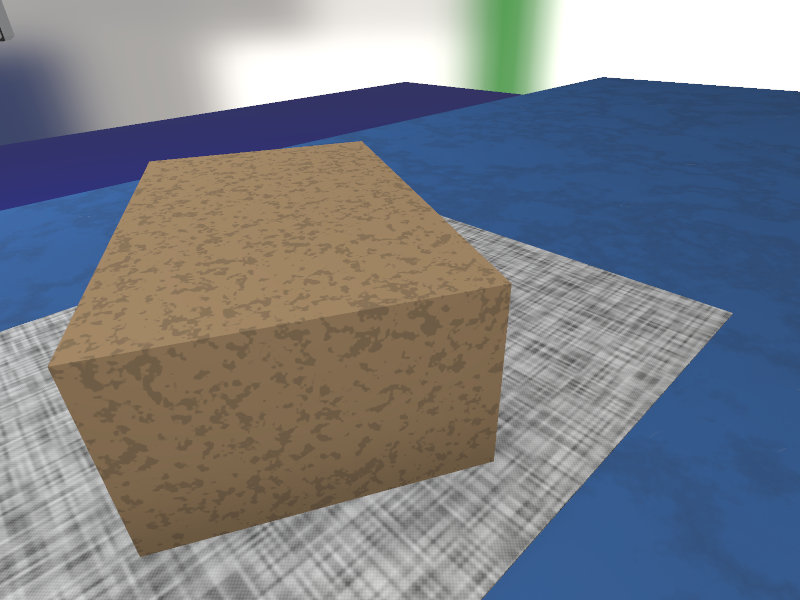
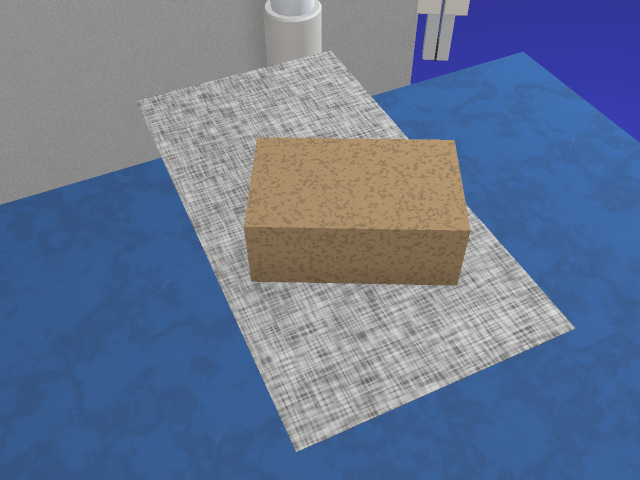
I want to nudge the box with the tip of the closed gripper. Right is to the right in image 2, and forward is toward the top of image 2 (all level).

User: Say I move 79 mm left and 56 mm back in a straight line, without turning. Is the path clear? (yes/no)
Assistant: yes
